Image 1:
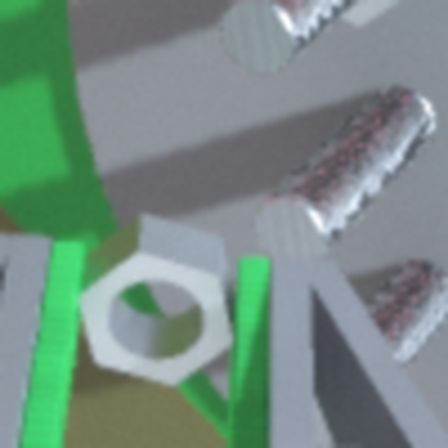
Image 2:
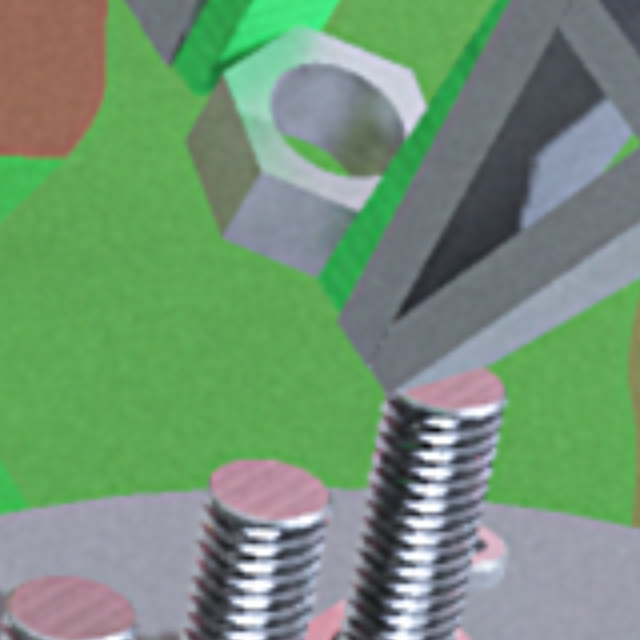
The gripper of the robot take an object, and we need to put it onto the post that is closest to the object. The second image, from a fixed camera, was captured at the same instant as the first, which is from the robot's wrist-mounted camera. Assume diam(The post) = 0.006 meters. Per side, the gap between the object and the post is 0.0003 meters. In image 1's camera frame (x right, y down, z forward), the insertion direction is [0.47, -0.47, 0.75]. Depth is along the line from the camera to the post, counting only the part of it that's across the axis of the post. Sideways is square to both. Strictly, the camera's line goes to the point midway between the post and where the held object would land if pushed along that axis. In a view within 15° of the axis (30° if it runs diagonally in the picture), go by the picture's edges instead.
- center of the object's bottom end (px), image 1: (159, 277)
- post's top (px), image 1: (288, 233)
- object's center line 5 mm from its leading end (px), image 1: (155, 319)
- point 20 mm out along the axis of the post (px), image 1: (161, 362)
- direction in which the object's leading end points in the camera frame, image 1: [0.06, -0.58, 0.81]
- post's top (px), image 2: (269, 489)
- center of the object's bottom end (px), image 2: (294, 191)
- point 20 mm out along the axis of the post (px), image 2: (340, 100)
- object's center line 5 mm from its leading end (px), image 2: (337, 121)
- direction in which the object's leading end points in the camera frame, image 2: [-0.31, 0.55, 0.78]
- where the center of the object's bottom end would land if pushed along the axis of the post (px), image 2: (249, 443)
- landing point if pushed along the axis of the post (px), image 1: (244, 196)

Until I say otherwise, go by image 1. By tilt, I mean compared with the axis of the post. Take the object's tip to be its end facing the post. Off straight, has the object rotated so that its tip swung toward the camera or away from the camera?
Away from the camera

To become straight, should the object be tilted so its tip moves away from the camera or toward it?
It should be tilted so its tip moves toward the camera.

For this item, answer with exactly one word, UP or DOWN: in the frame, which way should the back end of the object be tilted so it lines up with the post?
UP

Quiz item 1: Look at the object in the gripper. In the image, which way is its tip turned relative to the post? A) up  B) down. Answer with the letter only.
A

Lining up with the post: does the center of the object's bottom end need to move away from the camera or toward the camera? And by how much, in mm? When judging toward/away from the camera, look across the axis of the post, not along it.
toward, 0.5 mm
